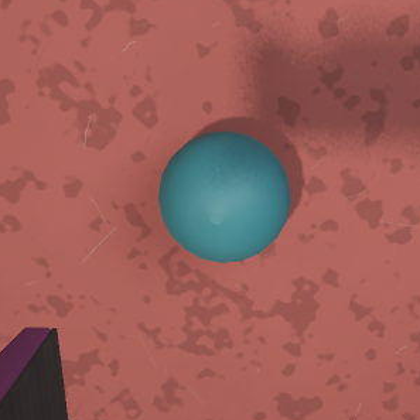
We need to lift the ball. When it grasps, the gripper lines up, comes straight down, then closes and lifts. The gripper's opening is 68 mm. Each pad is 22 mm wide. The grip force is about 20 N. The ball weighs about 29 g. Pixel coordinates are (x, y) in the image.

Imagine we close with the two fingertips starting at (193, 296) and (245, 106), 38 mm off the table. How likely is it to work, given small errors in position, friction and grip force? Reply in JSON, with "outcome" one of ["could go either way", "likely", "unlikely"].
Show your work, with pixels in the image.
Way in: clear.
The fingers overlap it by 7 mm from their tips.
They meet a corner or a slope.
That's too steep for friction to hold.
Answer: {"outcome": "unlikely"}
